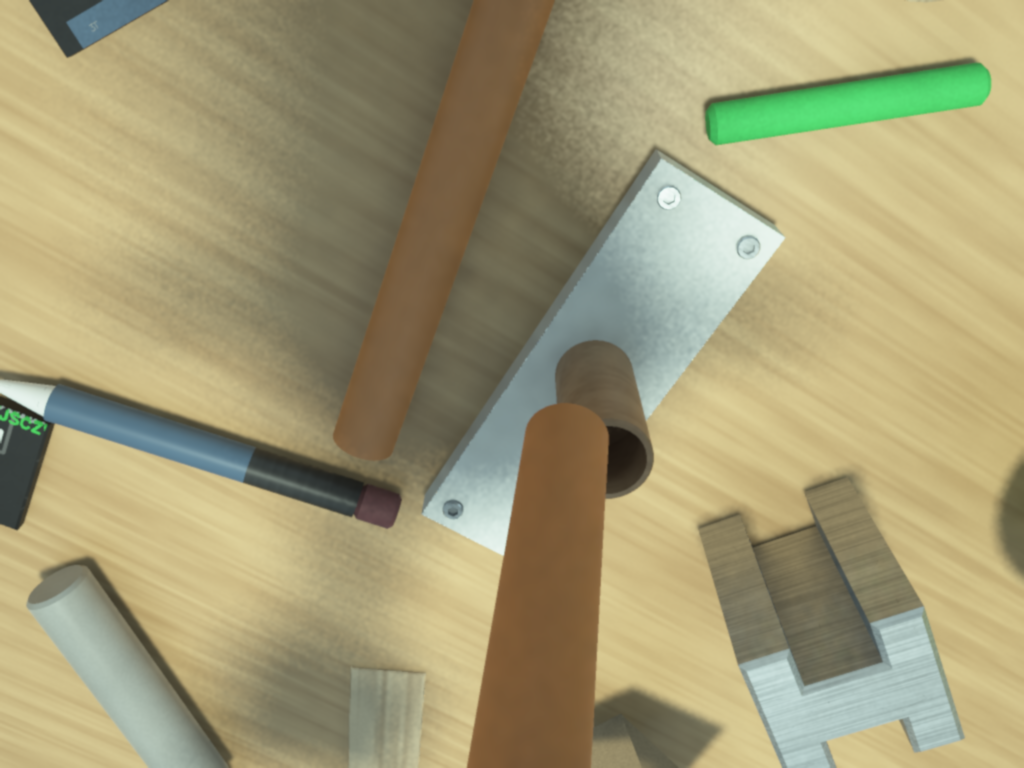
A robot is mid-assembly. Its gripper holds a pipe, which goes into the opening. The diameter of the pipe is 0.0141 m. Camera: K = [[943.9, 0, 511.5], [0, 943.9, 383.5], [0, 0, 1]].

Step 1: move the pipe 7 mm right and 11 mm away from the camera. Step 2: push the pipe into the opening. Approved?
Not yet. Swing the pipe's back end 7° right and 8° toward the camera, pivoting on its tip. Then make that move, and slide it straight in.
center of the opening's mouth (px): [607, 460]
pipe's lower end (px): [566, 437]
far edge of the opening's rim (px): [611, 493]
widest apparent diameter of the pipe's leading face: 83 px
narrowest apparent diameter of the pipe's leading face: 66 px
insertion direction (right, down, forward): [0.01, -0.43, 0.90]
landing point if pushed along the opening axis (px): [564, 410]
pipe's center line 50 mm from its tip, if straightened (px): [583, 636]
